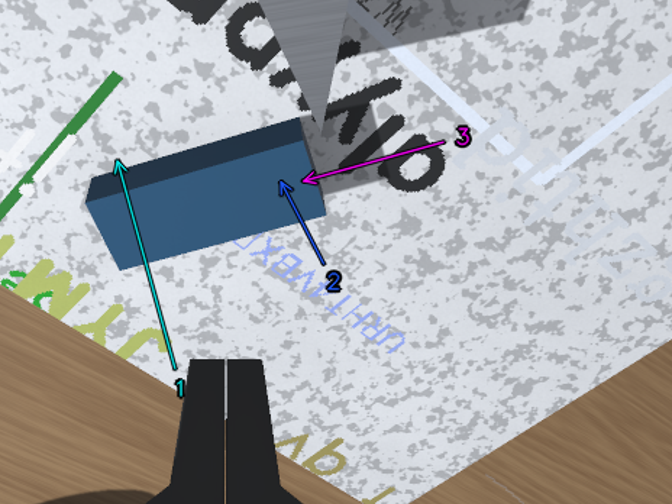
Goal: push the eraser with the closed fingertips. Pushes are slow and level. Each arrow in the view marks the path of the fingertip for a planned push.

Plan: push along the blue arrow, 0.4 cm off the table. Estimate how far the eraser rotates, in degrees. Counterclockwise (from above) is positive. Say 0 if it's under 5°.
26

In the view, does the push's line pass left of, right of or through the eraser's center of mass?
Right of it

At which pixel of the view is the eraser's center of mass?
(206, 196)

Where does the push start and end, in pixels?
From (323, 263) to (281, 182)
